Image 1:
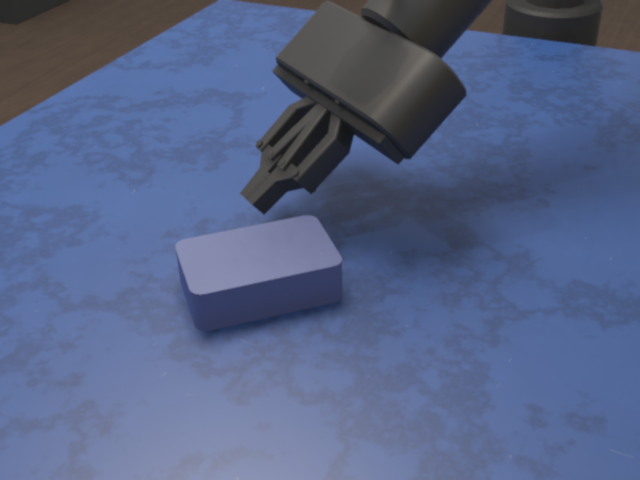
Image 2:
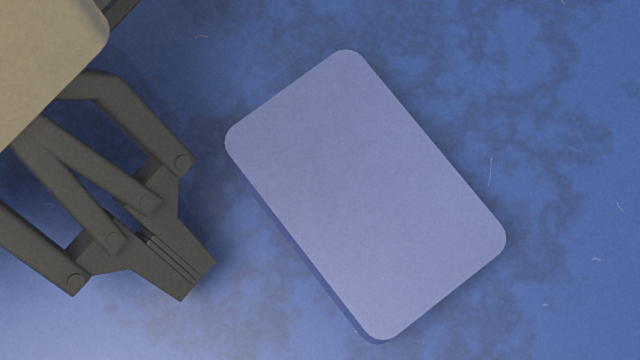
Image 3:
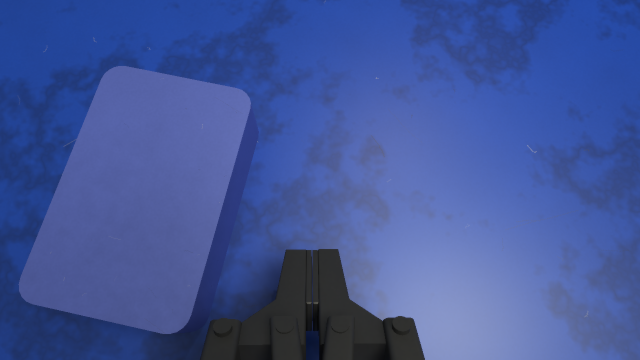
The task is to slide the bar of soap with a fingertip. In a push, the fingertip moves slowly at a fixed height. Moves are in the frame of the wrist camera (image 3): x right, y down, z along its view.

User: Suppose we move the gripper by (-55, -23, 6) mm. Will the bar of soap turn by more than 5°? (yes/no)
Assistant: no
